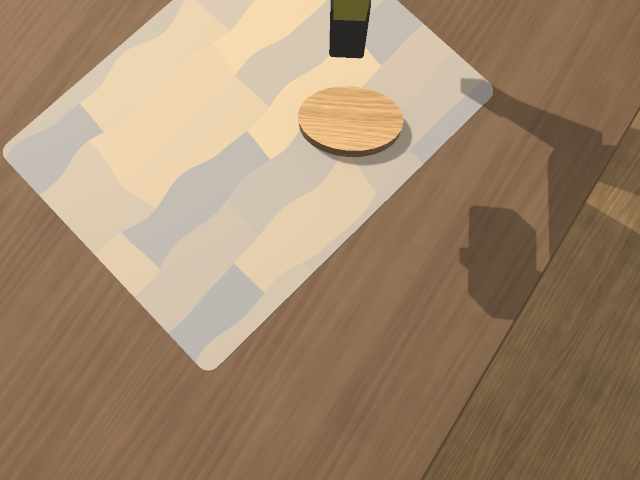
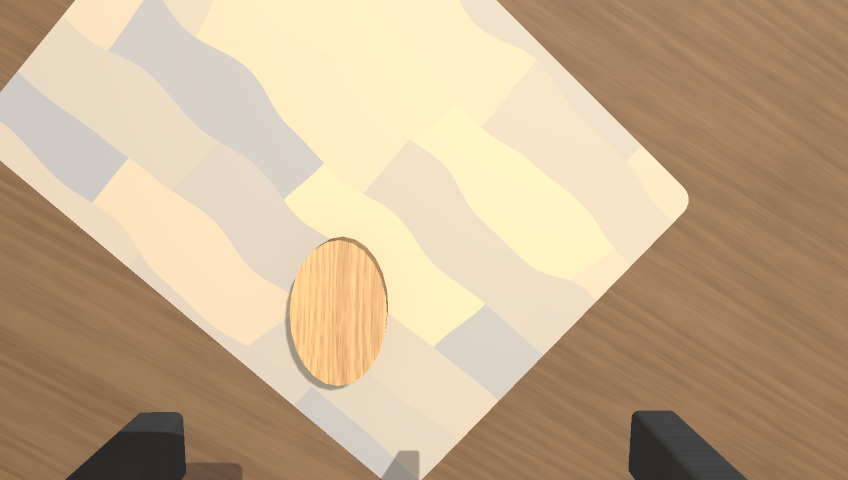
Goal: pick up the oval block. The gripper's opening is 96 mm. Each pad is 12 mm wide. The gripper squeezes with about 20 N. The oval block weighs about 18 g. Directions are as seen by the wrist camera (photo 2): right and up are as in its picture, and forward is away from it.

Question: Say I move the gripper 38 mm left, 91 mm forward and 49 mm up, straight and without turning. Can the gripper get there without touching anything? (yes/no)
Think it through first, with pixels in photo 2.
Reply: Path of the gripper's tip: (409, 442) to (319, 225)
Height above the table: 139 mm to 41 mm
Nothing is in the way.
Answer: yes
